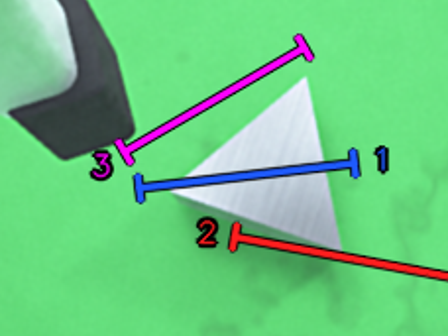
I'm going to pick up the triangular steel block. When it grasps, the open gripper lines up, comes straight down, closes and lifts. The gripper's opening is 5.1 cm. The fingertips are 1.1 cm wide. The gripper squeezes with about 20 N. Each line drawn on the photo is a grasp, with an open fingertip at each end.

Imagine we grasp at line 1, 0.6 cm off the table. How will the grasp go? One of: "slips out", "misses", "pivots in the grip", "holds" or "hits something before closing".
holds
